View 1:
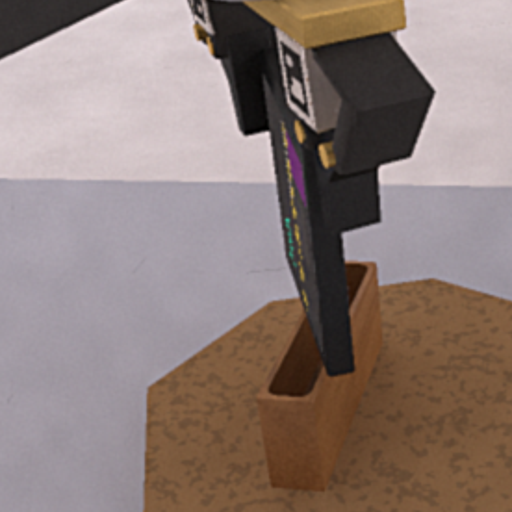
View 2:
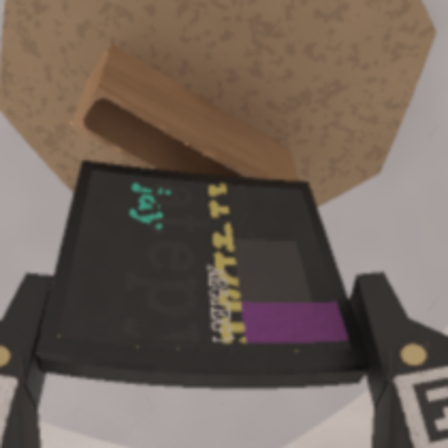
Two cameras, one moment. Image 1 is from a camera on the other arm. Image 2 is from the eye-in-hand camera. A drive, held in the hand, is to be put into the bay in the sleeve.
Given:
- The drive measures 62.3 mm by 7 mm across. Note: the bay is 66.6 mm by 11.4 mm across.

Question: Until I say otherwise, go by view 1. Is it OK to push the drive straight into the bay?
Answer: No. Roll the drive 26 deg clockwise, as seen from its rear end. Then guide it straight in.
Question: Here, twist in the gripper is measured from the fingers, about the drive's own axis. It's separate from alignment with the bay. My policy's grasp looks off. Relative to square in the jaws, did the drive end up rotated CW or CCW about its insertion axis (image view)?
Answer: CW
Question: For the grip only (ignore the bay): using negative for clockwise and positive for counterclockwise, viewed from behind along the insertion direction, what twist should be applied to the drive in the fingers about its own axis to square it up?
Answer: 9°
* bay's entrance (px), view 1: (322, 323)
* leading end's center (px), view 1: (318, 311)
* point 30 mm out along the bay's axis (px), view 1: (311, 224)
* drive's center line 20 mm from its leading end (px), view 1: (310, 246)
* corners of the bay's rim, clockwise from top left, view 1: (333, 262), (370, 264), (309, 398), (264, 394)
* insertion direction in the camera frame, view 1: [0.02, 0.84, 0.54]
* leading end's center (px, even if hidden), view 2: (196, 181)
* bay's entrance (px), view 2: (193, 168)
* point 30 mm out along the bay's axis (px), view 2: (195, 243)
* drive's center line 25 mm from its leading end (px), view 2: (199, 245)
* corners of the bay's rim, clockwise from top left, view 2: (99, 94), (298, 204), (274, 228), (78, 124)
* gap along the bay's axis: 4.3 mm
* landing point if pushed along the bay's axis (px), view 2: (195, 171)
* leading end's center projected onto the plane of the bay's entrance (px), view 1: (319, 325)
